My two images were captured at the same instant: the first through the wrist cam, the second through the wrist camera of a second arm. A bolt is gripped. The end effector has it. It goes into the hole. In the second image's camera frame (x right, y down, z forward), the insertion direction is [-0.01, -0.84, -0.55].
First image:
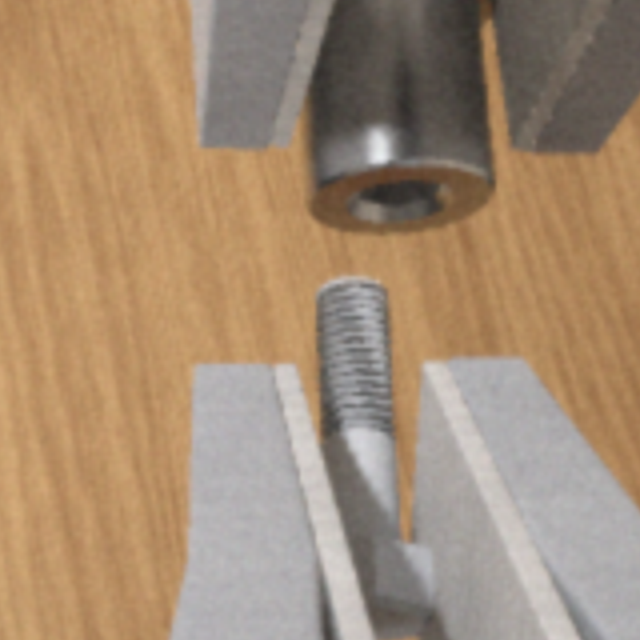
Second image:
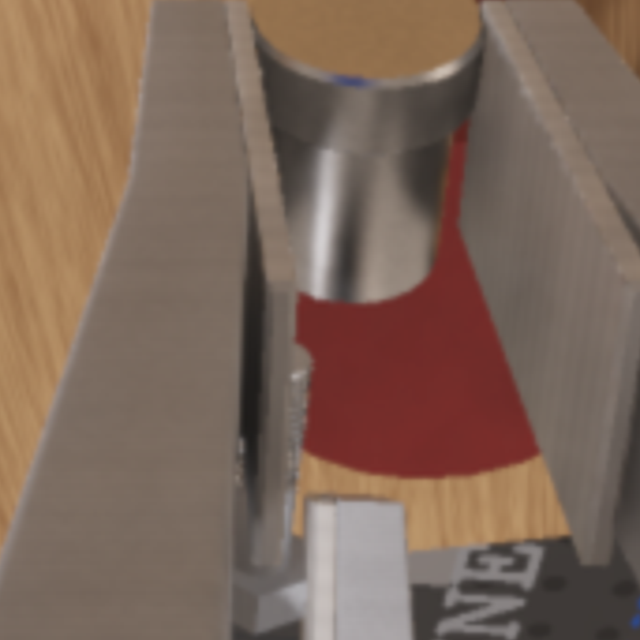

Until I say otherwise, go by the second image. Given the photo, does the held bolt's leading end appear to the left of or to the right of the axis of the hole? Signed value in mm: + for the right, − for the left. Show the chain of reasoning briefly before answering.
Tip at (279, 356), hole at (344, 241)
Gap along the axis ≈ 9.9 mm
Pushed straight in, it lands at (284, 275)
Its miss has a component of 57.3 px to the left
Scale that way ≈ 11.49 px/mm
Offset = 57.3 / 11.49 = 5.0 mm
Final answer: -5.0
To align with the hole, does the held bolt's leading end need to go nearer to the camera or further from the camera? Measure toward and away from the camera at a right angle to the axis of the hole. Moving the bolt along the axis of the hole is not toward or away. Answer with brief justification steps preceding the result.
The second image: tip at (279, 356), hole at (344, 241)
The first image: tip at (351, 293), hole at (399, 201)
Let g be the gap along the axis, d the offset away from the second image's camera, and s the offset to the right in the second image
s ≈ -5.0 mm
In the second image it looks 10.9 mm out along the axis: 0.75 g - 0.66 d - 0.02 s = 10.9
In the first image it looks 7.0 mm out along the axis: 0.93 g + 0.37 d + 0.04 s = 7.0
Solving: g = 9.8 mm, d = -5.2 mm
Final answer: further
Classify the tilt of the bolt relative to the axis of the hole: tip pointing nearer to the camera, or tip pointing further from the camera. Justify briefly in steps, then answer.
Tip at (279, 356)
20 mm back along its center line: (261, 529)
If it were straight, that would be at (270, 503)
The difference has a component of 29.9 px nearer to the camera
At about 8.52 px/mm, that's 29.9 / 8.52 = 3.5 mm
Its tail end leans asin(3.5 / 20) = 10° that way, so its tip points further from the camera
Final answer: further
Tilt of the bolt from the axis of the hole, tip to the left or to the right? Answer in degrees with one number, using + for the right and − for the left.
2
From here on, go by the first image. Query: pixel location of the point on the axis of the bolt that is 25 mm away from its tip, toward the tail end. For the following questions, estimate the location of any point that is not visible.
(364, 583)
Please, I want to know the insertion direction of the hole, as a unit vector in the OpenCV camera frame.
[-0.01, -0.96, 0.27]
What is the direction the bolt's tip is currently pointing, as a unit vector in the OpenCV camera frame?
[0.04, -0.90, 0.43]
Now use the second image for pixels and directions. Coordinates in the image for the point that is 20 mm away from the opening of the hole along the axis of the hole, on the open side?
(331, 397)
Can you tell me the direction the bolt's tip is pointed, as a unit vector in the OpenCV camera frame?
[0.05, -0.92, -0.40]
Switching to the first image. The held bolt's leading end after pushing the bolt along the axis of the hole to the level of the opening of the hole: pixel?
(344, 181)
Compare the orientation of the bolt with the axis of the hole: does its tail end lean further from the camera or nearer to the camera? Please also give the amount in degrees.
nearer, 10°
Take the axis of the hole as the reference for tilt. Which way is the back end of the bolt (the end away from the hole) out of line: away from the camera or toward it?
Toward it
